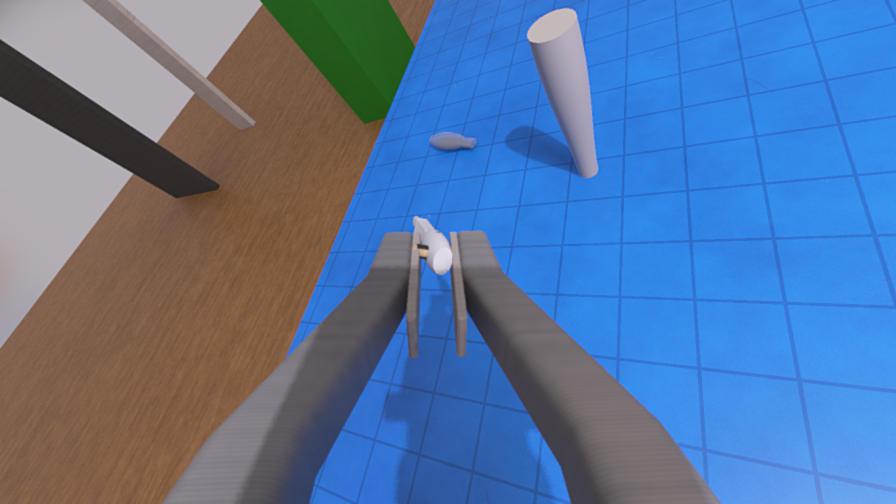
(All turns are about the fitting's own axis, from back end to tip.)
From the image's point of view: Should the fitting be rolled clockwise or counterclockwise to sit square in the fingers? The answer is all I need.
Counterclockwise

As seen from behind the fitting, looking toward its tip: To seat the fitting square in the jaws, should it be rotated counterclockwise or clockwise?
Counterclockwise

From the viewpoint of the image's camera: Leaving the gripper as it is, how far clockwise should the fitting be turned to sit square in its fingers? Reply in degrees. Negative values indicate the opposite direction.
-13
